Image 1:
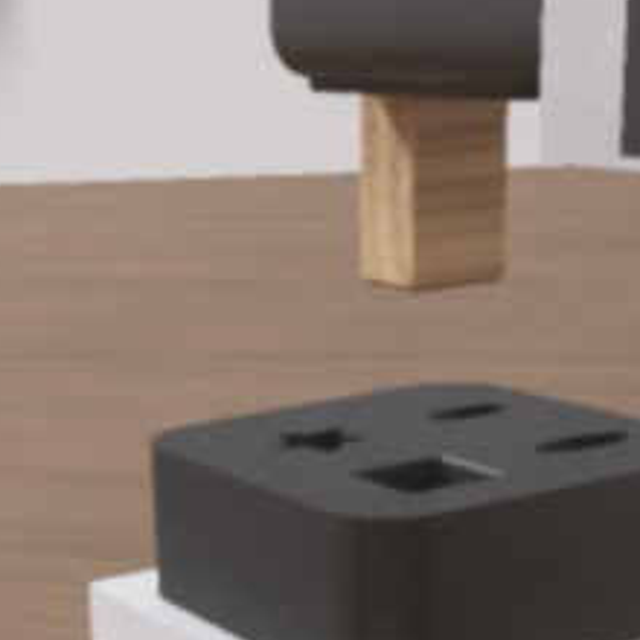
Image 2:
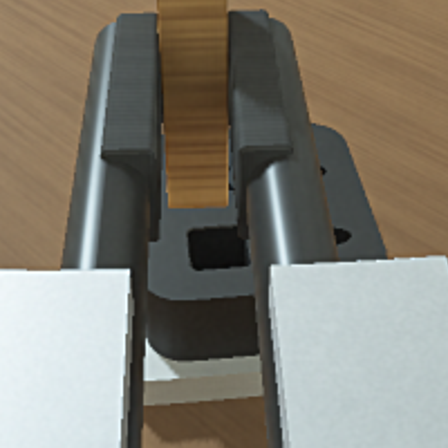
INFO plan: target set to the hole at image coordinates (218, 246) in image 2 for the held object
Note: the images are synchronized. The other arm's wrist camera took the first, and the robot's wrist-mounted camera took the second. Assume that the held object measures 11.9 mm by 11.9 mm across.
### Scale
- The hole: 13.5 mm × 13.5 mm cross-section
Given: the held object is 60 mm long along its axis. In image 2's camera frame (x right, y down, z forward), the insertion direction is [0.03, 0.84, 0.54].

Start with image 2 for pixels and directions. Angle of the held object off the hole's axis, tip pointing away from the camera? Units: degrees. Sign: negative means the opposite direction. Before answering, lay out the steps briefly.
Tip at x=197, y=191
30 mm back along its center line: x=194, y=67
If it were straight, that would be at x=194, y=67
The difference has a component of 0.0 px closer to the camera
At about 2.94 px/mm, that's 0.0 / 2.94 = 0.0 mm
Its top leans asin(0.0 / 30) = 0° that way
So: 0
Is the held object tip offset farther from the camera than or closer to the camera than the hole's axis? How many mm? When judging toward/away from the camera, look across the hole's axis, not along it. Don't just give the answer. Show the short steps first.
Image 2: tip at x=197, y=191, hole at x=218, y=246
Image 1: tip at x=432, y=283, hole at x=424, y=473
Let g be the gap along the axis, d the offset away from image 2's camera, and s the offset to the right in image 2
s ≈ -4.3 mm
In image 2 it looks 11.4 mm out along the axis: 0.71 g + 0.7 d + 0.01 s = 11.4
In image 1 it looks 21.4 mm out along the axis: 0.97 g + 0.21 d + 0.13 s = 21.4
Solving: g = 24.5 mm, d = -8.5 mm
So: 8.5 mm closer
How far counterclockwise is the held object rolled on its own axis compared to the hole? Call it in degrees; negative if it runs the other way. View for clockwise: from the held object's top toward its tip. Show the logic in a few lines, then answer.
Across its tip, its midline runs from x=172, y=191 to x=223, y=190
Matched to the hole, that would run from x=172, y=193 to x=223, y=189
So it's rolled about 4° clockwise
So: -4
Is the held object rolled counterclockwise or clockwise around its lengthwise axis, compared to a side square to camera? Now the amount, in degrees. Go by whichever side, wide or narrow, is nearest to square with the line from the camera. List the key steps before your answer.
Across its tip, its midline runs from x=172, y=191 to x=223, y=190
Square to the camera, that would run from x=172, y=191 to x=223, y=190
So it's rolled about 0°
So: 0 deg
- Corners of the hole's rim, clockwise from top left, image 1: x=347, y=472, x=437, y=455, x=504, y=474, x=411, y=493
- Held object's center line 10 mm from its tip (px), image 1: x=432, y=192
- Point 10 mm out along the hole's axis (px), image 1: x=425, y=392
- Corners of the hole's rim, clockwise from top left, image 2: x=187, y=229, x=244, y=224, x=251, y=265, x=191, y=270
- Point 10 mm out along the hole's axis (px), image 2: x=218, y=214
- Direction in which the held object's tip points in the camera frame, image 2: [0.03, 0.84, 0.54]
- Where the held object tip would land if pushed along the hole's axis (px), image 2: x=200, y=274
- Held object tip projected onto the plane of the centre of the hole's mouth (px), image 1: x=430, y=493
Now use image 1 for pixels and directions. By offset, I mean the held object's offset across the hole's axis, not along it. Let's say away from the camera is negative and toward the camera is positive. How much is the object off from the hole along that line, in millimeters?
+9.5 mm
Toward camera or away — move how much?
9.5 mm away from the camera.
